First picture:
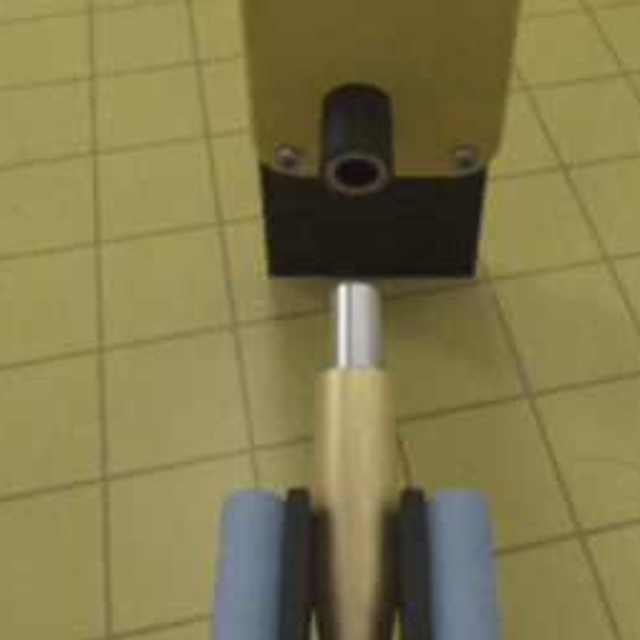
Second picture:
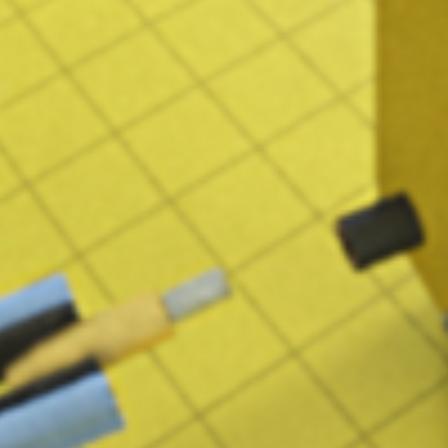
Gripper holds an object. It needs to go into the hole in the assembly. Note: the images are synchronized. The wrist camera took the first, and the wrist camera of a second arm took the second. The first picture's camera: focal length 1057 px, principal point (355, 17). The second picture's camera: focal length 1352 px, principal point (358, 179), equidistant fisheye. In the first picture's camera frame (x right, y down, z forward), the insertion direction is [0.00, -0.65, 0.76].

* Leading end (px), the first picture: (355, 288)
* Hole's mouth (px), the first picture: (356, 173)
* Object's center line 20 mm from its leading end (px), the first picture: (355, 469)
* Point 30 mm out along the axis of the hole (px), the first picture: (356, 381)
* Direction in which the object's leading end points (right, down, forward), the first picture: [0.00, -0.75, 0.66]
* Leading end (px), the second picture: (227, 280)
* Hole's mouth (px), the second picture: (346, 245)
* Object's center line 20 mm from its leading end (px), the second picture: (114, 335)
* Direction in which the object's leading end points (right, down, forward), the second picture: [0.89, -0.43, 0.11]
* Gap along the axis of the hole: 2.04 cm
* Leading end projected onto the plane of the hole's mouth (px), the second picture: (345, 233)
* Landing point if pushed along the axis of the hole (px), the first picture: (355, 155)
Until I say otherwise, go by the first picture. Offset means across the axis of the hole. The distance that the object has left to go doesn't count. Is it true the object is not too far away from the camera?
Yes
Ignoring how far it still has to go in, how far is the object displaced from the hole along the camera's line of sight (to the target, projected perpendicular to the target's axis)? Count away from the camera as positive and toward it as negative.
-3.5 mm
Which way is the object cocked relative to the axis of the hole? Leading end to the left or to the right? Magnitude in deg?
0 deg
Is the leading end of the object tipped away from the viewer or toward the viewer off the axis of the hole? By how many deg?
Toward, 8 deg
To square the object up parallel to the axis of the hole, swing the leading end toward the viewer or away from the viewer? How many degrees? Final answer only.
Away, 8 deg
